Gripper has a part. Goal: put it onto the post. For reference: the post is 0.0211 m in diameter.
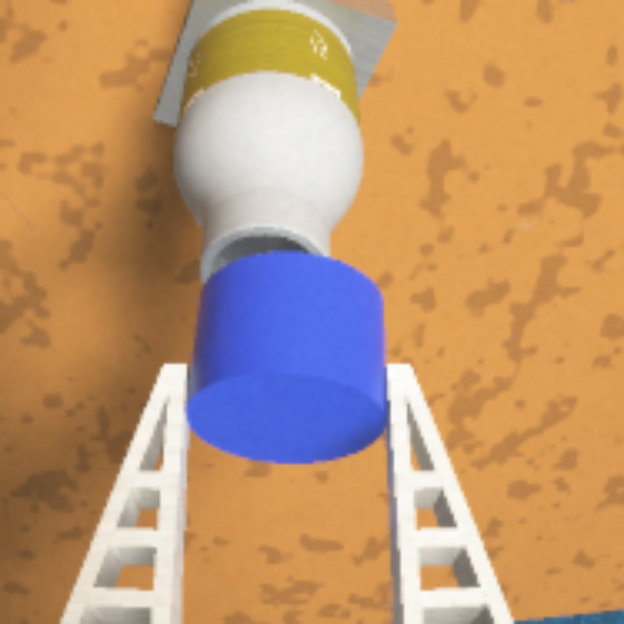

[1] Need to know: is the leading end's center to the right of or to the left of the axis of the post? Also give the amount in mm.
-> right, 4.1 mm
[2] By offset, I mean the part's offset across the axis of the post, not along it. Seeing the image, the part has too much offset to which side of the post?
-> The right
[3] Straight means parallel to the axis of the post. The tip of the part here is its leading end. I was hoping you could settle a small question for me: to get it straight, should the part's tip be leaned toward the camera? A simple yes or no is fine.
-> No
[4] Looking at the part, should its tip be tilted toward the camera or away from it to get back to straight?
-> away
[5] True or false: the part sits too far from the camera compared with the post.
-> False
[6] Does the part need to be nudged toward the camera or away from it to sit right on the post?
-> Away from it
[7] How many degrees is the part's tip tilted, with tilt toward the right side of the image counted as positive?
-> 2°
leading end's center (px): (291, 306)
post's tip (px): (265, 274)
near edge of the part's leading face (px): (292, 250)
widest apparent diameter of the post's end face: 127 px
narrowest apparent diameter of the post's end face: 90 px
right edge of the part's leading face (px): (383, 310)
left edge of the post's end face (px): (201, 273)
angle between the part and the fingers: 4 deg
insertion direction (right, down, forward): [0.00, -0.63, 0.78]
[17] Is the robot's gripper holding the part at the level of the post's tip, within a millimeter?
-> no
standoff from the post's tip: 11.2 mm
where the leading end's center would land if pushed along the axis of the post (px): (291, 254)
